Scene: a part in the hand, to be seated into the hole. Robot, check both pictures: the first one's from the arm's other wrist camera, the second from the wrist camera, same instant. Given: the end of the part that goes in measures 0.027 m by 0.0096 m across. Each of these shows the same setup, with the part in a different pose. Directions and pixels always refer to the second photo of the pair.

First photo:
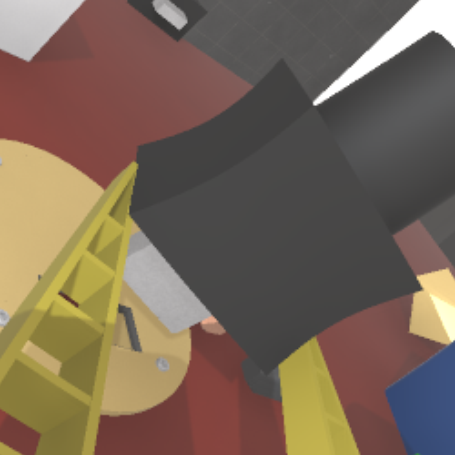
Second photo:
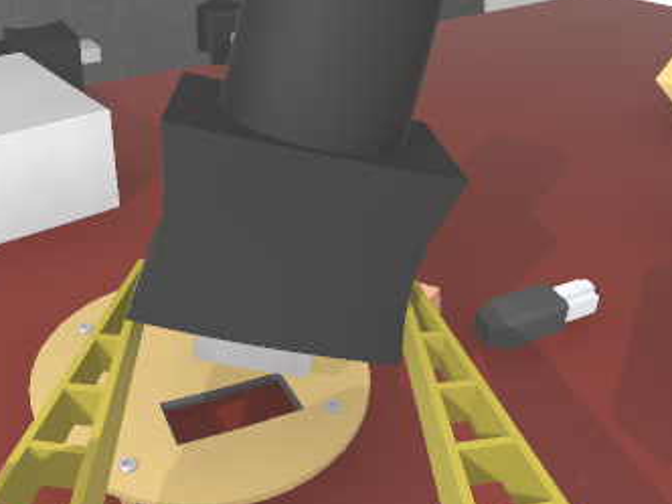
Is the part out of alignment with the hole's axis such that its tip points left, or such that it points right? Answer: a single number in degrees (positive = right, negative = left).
-13

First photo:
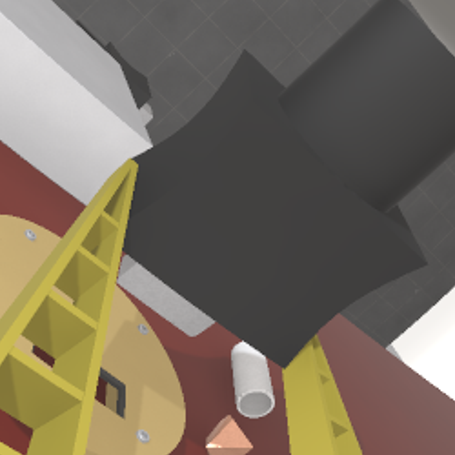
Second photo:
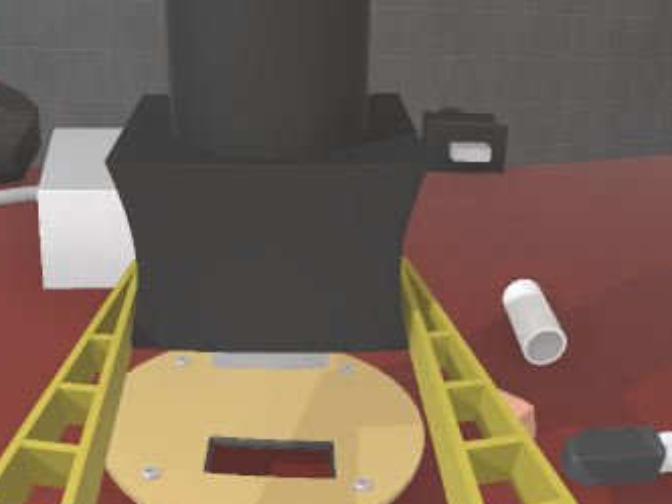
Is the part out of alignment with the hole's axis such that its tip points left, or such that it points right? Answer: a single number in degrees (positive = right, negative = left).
2
